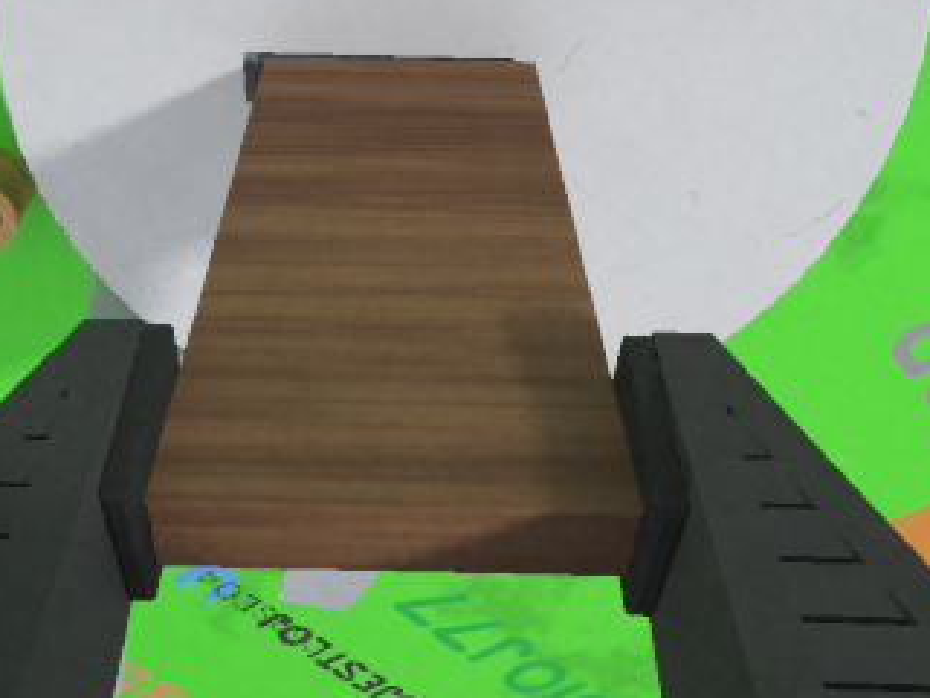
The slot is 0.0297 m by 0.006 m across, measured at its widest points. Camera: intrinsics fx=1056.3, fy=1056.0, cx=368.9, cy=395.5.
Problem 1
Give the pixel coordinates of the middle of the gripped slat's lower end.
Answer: (399, 83)
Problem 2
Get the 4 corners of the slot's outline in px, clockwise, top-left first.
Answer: (242, 52), (514, 58), (509, 109), (246, 102)
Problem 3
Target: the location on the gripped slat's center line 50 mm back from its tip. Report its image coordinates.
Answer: (394, 354)
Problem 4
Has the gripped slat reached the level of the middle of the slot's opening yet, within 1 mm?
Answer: yes
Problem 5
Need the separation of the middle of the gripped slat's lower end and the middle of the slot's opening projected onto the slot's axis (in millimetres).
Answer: 0 mm
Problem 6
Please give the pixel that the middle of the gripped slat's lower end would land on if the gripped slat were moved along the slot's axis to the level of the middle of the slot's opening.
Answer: (399, 82)
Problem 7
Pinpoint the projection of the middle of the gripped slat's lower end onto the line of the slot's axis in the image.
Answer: (377, 82)
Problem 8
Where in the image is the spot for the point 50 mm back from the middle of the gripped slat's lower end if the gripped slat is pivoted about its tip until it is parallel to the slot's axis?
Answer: (390, 386)
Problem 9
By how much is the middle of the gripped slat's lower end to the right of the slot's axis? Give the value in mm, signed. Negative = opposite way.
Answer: 2
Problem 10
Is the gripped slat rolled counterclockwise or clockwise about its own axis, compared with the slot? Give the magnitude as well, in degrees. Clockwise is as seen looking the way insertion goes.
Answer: counterclockwise, 0.4°
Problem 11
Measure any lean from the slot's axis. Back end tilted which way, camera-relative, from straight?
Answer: Toward the camera.
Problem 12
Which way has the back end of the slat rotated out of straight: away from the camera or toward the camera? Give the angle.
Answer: Toward the camera, 3.6°
